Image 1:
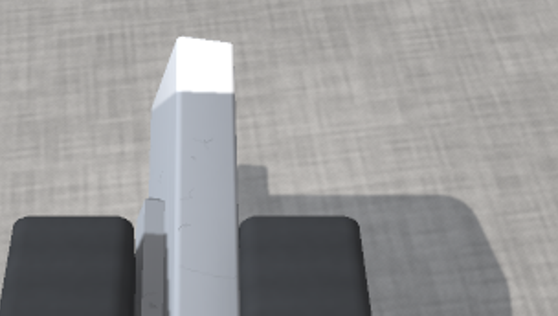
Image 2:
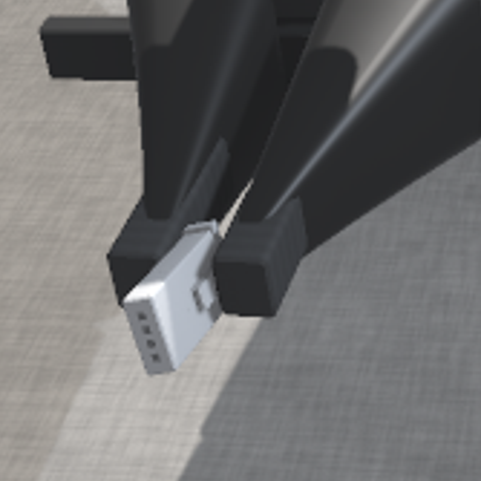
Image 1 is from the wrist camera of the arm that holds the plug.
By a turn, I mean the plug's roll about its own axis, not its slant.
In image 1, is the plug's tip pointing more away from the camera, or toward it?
Away
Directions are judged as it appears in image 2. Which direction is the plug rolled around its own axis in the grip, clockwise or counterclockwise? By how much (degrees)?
13° counterclockwise
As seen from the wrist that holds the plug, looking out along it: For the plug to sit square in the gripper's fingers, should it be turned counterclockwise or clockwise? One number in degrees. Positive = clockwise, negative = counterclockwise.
-13
